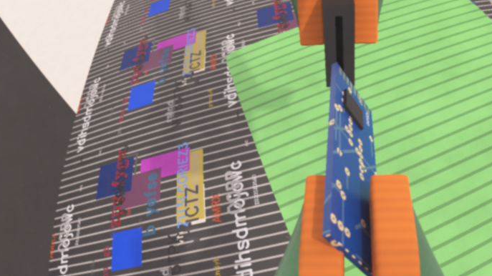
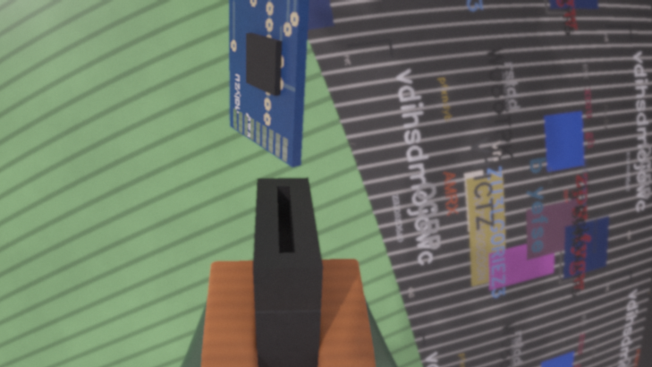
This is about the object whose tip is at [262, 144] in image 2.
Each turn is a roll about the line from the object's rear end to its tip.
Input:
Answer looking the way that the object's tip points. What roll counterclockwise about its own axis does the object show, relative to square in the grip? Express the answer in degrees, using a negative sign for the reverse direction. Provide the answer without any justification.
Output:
30
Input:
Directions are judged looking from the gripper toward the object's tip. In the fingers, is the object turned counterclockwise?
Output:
yes
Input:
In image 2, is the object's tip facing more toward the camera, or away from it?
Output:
away
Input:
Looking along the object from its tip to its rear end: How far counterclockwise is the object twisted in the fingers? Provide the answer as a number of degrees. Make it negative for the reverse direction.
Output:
-30
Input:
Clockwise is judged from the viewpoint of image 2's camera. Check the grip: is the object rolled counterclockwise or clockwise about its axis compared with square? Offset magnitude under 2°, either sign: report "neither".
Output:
counterclockwise
